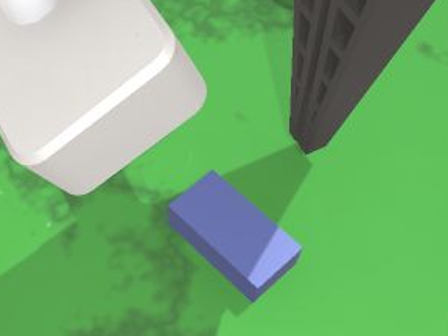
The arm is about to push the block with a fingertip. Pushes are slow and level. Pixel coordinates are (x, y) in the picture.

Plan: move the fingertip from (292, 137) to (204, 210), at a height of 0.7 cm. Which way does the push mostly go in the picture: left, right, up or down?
left

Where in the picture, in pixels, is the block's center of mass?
(232, 234)

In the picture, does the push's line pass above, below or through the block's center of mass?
Above it

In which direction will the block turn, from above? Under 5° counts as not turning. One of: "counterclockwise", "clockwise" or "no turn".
counterclockwise
